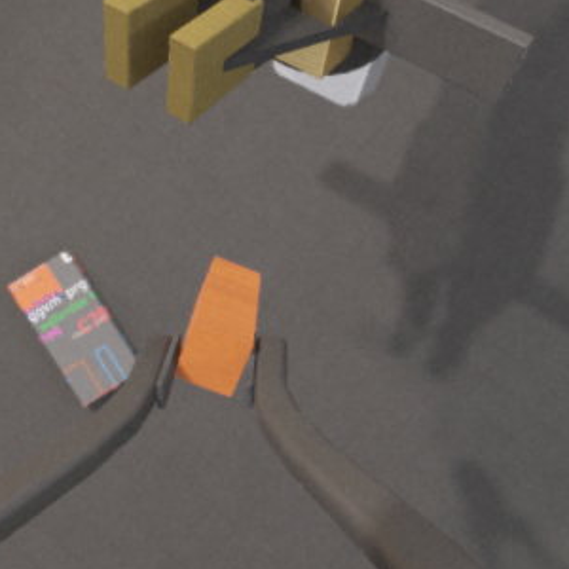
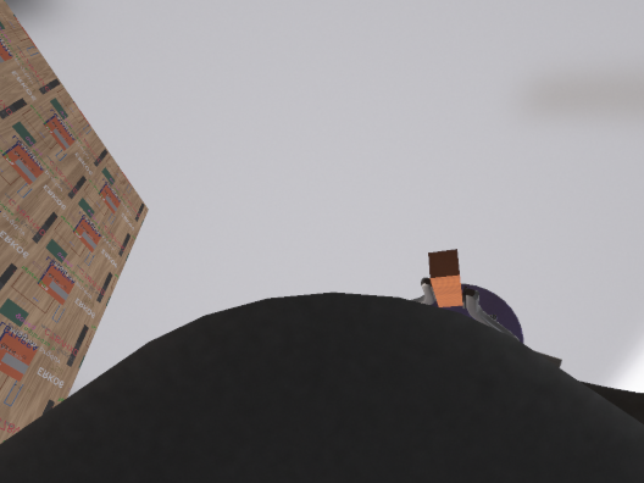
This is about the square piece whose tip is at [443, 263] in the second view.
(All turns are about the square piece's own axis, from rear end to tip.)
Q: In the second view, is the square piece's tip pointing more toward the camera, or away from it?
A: toward
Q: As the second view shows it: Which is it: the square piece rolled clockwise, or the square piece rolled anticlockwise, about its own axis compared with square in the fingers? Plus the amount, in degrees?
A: anticlockwise, 23 deg
